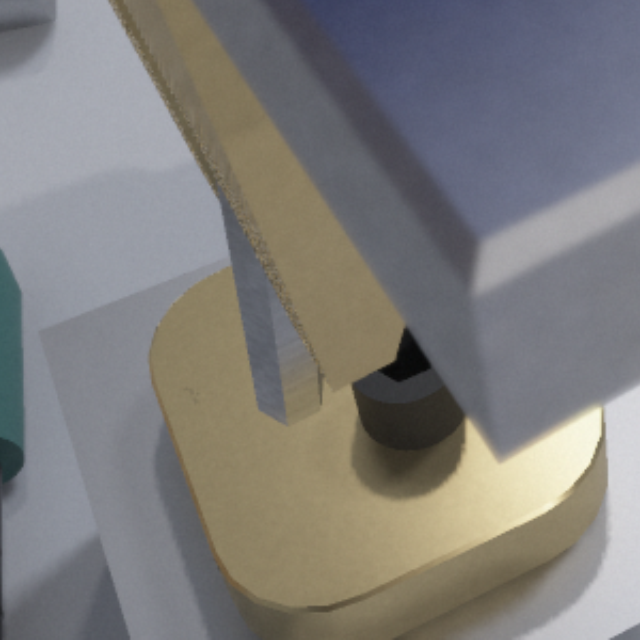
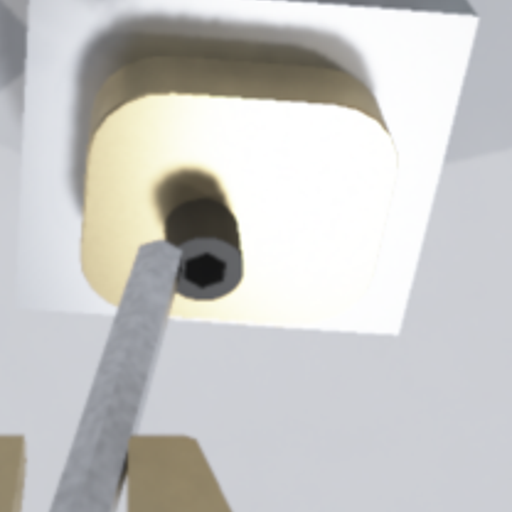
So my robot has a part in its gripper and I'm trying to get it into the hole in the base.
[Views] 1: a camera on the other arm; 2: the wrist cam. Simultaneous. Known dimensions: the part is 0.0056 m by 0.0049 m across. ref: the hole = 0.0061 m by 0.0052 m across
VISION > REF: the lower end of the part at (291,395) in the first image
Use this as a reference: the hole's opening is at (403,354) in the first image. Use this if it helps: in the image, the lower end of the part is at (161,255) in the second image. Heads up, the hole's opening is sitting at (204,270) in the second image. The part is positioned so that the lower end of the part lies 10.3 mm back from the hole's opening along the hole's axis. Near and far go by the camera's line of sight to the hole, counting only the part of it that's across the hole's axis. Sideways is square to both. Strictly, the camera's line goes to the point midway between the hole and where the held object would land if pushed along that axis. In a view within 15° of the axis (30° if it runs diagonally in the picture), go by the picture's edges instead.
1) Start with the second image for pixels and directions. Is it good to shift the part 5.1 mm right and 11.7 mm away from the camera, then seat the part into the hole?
Not yet. Swing the part's tail end 13 deg right, pivoting on its tip. Twist it 5 deg clockwise, as seen from its tail end. Then make that move, and slide it straight in.
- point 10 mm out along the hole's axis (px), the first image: (388,286)
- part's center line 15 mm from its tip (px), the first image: (280,311)
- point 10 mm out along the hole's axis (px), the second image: (209,330)
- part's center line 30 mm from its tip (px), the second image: (87,500)
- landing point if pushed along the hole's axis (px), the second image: (159,197)
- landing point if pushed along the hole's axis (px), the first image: (313,463)
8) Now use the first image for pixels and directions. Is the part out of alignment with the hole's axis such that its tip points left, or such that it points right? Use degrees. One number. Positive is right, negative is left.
-5
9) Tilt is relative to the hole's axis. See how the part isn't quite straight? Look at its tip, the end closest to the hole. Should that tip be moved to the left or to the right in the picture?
Right
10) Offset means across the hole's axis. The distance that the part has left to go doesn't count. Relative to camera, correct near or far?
Far
